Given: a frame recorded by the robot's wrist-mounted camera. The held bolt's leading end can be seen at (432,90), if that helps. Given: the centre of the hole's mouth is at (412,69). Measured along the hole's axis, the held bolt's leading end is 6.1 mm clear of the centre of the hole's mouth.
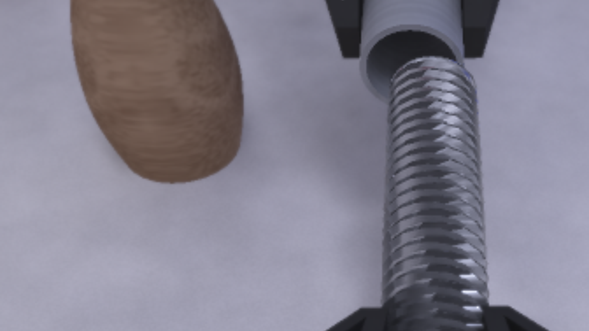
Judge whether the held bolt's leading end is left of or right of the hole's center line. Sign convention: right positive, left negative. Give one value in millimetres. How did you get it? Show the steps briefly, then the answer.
Tip at (432,90), hole at (412,69)
Gap along the axis ≈ 6.1 mm
Pushed straight in, it lands at (432,72)
Its miss has a component of 20.2 px right
Scale that way ≈ 4.45 px/mm
Offset = 20.2 / 4.45 = 4.5 mm
Answer: 4.5

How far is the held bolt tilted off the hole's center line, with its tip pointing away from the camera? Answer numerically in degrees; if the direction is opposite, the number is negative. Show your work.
Tip at (432,90)
50 mm back along its center line: (434,272)
If it were straight, that would be at (434,272)
The difference has a component of 0.0 px away from the camera
At about 3.21 px/mm, that's 0.0 / 3.21 = 0.0 mm
Its rear end leans asin(0.0 / 50) = 0° that way
Answer: 0
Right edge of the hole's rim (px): (457,70)
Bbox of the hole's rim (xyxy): [366, 30, 457, 104]
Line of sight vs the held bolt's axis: 40°
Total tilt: 0°
